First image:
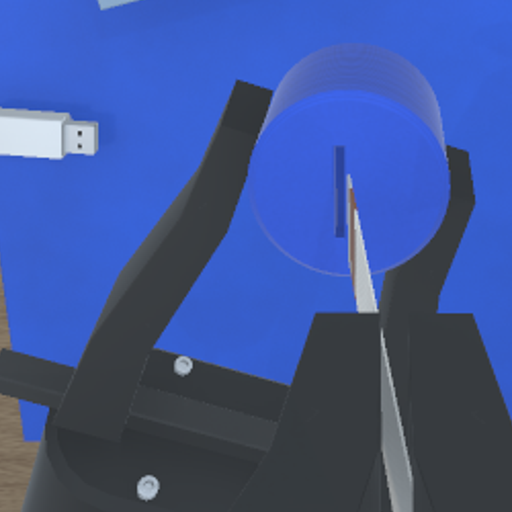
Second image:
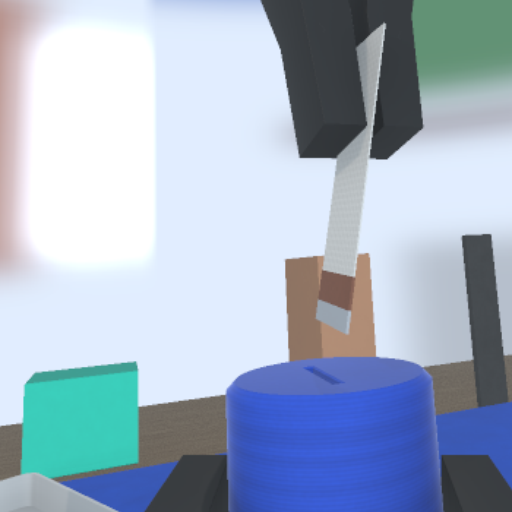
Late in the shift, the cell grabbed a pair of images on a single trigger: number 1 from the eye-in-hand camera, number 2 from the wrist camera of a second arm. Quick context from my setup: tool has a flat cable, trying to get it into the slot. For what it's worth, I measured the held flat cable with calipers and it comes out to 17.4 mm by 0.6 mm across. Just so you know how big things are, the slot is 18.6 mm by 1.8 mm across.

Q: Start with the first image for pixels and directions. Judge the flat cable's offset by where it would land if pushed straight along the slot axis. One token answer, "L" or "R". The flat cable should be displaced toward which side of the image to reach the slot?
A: L
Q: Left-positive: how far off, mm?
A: -2.2 mm
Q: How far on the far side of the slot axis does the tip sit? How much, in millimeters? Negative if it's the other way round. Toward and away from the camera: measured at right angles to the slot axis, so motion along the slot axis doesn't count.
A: -0.3
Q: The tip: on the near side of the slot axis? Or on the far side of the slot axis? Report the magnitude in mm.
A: Near side, 0.3 mm
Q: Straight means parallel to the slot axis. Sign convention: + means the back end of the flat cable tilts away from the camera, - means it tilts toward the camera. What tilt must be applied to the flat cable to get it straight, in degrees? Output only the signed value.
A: -4
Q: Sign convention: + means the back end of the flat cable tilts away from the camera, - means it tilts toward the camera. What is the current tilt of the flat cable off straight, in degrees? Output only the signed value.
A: +4
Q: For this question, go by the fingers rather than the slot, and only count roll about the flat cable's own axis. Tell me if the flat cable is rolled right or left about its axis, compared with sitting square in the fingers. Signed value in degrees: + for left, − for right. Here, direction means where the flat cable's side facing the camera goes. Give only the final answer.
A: 0
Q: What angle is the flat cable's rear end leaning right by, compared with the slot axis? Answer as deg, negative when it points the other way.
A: 10
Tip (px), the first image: (349, 217)
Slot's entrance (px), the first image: (339, 193)
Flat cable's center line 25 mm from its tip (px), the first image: (369, 323)
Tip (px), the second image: (330, 325)
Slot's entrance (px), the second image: (322, 374)
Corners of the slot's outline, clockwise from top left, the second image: (304, 367), (312, 366), (343, 382), (333, 384)
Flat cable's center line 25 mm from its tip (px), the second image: (347, 197)
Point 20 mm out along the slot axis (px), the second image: (316, 266)
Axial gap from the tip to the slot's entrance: 8.6 mm
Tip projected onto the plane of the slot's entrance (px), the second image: (333, 372)
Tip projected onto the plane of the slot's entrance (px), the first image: (351, 192)
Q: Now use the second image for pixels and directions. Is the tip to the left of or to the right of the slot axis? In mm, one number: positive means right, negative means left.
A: 2.1
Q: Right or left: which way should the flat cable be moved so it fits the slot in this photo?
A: left
